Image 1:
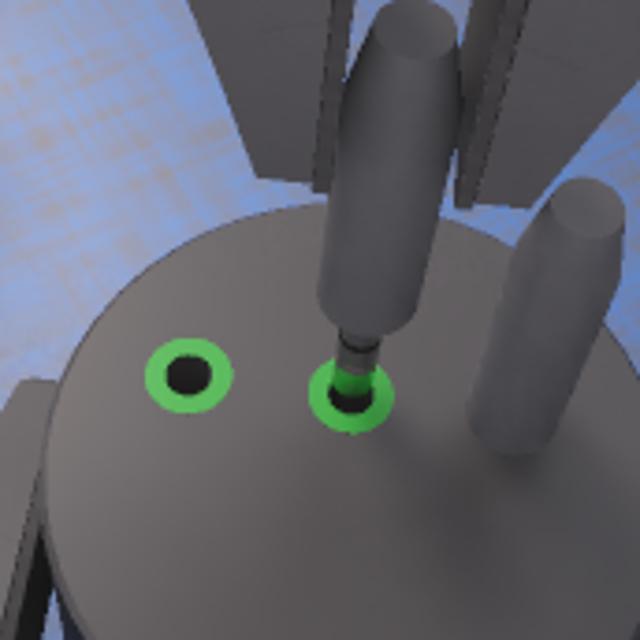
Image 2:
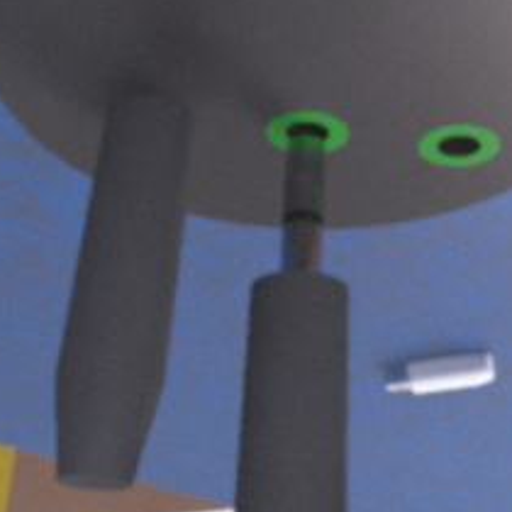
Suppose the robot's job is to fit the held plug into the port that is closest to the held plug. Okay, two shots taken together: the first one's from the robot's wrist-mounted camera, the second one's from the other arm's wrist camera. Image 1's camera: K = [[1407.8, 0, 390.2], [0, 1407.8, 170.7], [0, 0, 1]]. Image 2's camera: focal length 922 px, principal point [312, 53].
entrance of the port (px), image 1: [351, 394]
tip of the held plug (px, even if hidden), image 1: [352, 381]
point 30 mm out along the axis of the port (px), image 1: [390, 179]
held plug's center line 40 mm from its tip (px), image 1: [408, 67]
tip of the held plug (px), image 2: [306, 140]
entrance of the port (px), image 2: [307, 132]
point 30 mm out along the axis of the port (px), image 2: [291, 501]
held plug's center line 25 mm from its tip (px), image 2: [293, 432]
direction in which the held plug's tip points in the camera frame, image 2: [0.03, -0.81, 0.58]
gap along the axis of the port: 0.2 mm
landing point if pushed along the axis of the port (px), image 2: [306, 138]
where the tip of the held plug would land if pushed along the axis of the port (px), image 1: [351, 382]
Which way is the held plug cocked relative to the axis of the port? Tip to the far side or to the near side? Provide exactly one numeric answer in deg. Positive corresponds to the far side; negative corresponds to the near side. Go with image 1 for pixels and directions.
0
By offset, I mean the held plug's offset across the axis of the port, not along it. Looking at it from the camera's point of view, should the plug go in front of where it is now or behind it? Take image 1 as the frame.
front
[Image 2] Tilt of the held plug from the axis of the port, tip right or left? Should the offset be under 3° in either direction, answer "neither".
neither
